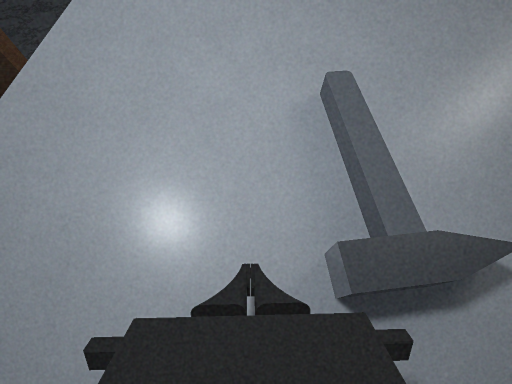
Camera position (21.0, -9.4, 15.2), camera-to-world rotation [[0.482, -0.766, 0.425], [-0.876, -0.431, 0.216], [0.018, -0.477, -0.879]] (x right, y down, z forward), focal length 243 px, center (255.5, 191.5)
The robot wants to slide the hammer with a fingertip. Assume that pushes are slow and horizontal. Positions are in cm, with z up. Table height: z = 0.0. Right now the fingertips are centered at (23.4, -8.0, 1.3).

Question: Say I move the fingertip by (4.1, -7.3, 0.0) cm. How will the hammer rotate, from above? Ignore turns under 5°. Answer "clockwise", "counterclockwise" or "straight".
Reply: counterclockwise

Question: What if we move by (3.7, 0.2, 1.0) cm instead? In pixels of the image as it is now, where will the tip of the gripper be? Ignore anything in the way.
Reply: (279, 205)
